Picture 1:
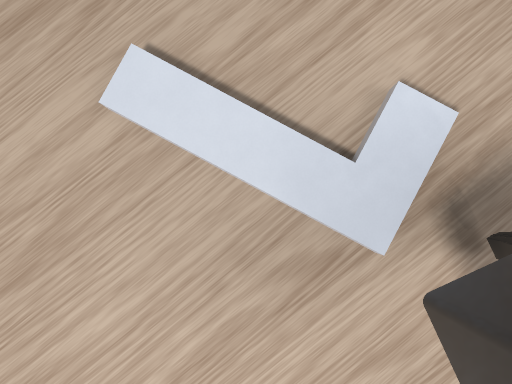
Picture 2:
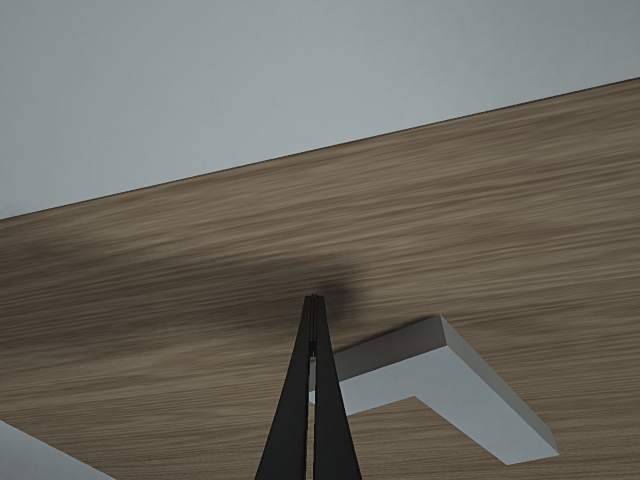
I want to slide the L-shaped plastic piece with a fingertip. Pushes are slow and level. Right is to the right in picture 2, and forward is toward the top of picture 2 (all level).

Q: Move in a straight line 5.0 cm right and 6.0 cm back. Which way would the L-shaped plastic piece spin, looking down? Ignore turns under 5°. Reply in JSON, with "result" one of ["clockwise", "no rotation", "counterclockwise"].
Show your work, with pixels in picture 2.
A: The push goes from (314, 302) to (429, 385).
In picture 2, it goes mostly right.
The center of mass is at (453, 399).
The push's line passes through the center of mass.
Pushing right, through the center of mass, slides it with almost no turn.
Answer: {"result": "no rotation"}
